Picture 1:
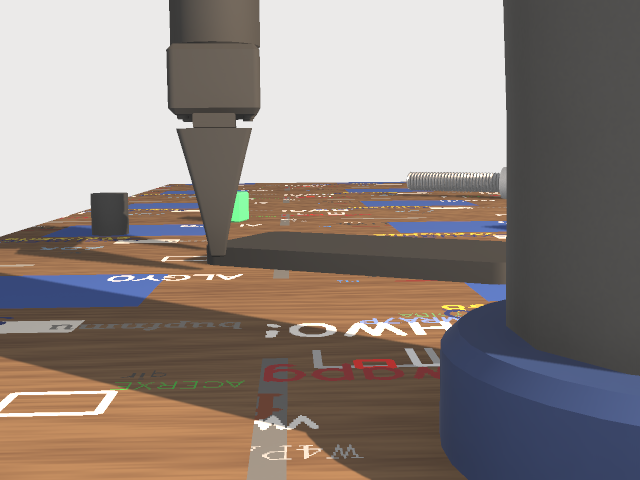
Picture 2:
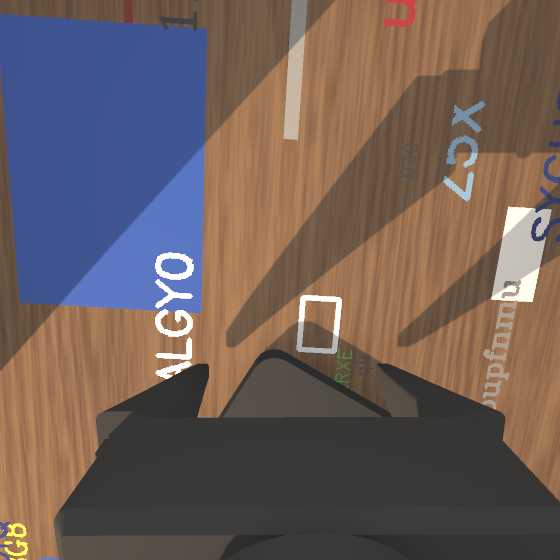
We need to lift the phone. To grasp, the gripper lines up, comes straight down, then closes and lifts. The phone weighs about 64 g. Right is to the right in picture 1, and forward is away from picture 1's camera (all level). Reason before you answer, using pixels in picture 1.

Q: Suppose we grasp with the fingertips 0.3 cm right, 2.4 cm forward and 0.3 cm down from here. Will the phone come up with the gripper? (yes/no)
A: Open fingertips: (233, 240) and (232, 256)
Their height above the table: 0.3 cm
Way in: a finger hits the phone at (236, 246).
Answer: no
